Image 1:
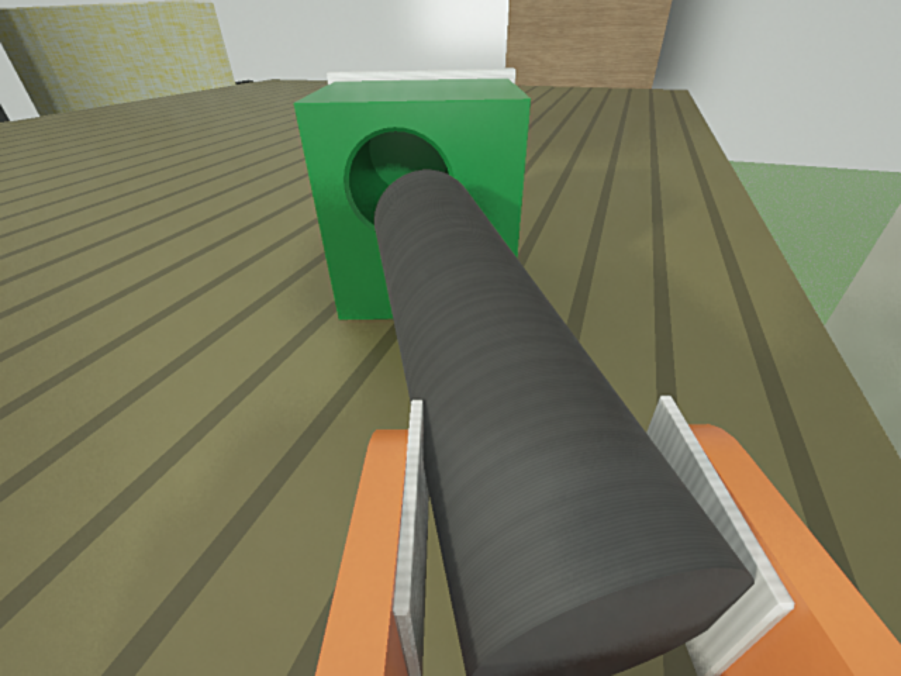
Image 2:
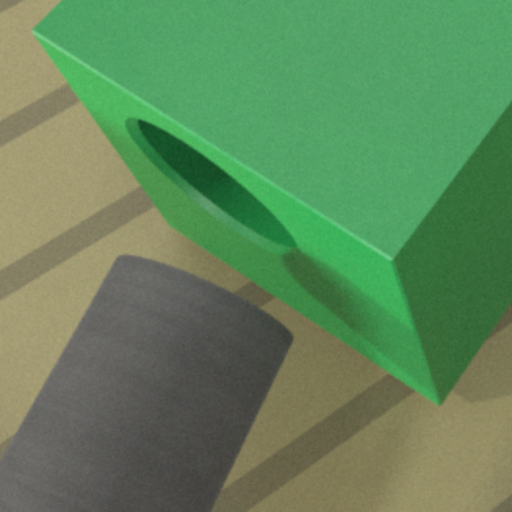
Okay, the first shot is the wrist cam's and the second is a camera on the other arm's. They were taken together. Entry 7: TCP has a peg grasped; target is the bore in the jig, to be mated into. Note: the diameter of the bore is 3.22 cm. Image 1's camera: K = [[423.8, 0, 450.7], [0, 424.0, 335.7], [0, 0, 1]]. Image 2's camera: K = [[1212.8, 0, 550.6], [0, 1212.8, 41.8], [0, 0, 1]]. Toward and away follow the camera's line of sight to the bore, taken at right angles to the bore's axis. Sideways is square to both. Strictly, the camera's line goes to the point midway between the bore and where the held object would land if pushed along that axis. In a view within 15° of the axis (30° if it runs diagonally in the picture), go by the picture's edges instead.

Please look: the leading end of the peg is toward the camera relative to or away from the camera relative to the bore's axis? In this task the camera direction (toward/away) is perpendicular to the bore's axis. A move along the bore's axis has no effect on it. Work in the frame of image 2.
Away
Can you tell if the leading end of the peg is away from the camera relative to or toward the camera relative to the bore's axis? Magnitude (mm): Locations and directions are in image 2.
Away, 2 mm
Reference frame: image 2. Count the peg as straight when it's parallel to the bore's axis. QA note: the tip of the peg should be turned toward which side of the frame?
Right
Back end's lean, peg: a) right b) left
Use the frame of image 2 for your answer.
a
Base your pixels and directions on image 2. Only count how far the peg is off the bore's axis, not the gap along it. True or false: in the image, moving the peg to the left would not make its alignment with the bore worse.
True
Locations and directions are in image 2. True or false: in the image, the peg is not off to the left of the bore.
True
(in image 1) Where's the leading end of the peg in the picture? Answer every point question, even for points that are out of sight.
x=425, y=222
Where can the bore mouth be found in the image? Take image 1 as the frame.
x=399, y=187
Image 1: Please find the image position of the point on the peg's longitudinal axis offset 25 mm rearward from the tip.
x=443, y=261
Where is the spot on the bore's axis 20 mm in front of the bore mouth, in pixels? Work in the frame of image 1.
x=393, y=210
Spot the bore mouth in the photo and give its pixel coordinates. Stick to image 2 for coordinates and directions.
x=212, y=190
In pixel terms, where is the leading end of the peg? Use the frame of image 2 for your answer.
x=205, y=300
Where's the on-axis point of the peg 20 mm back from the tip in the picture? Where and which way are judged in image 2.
x=141, y=422
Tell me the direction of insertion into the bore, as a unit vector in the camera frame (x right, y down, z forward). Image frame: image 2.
[0.54, -0.72, 0.43]
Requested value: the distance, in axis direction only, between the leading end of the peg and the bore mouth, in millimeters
14 mm
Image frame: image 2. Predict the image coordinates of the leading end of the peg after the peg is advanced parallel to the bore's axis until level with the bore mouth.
x=261, y=231
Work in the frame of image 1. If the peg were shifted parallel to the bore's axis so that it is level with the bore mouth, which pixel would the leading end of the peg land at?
x=427, y=206
